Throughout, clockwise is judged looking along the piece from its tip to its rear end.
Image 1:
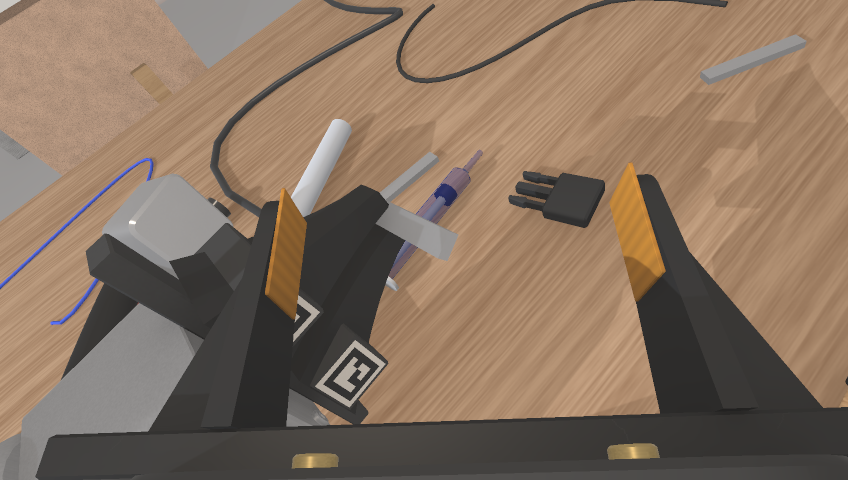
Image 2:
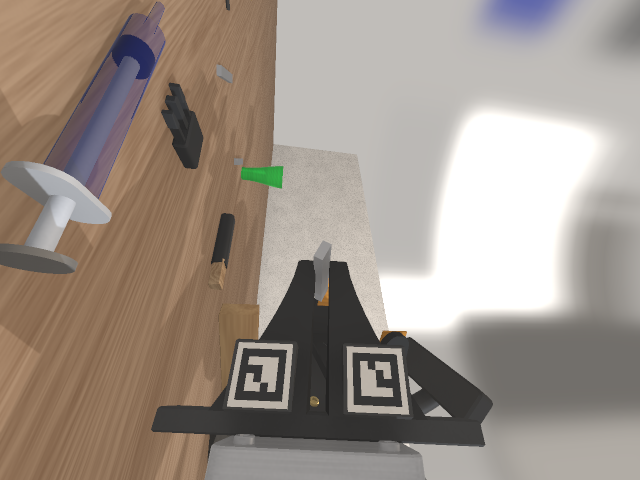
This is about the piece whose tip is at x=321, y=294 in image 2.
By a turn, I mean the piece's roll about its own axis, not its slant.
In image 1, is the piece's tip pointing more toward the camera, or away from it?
toward
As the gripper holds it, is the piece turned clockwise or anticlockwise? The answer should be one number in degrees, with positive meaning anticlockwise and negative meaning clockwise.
25
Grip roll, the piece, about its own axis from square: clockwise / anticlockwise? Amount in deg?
anticlockwise, 25°
